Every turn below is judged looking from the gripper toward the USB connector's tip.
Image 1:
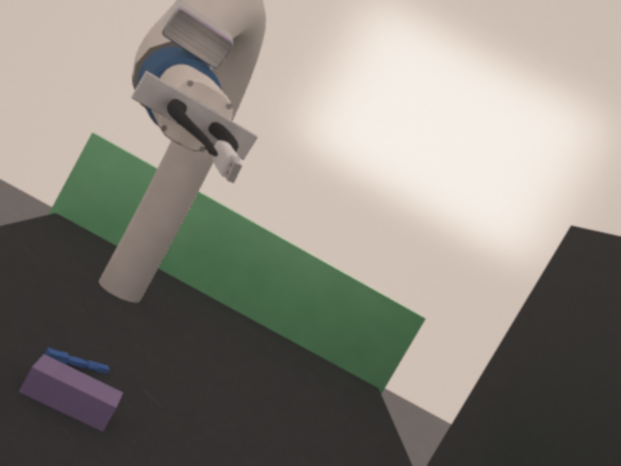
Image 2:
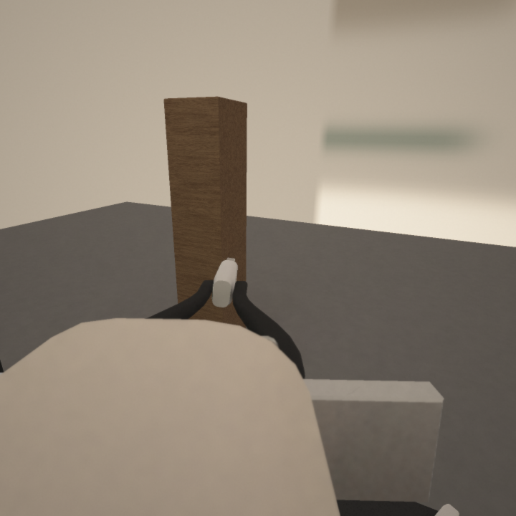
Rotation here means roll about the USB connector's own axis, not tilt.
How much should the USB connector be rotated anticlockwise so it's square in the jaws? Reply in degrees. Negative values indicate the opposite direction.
7

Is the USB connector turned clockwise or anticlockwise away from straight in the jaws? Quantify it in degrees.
clockwise, 7°
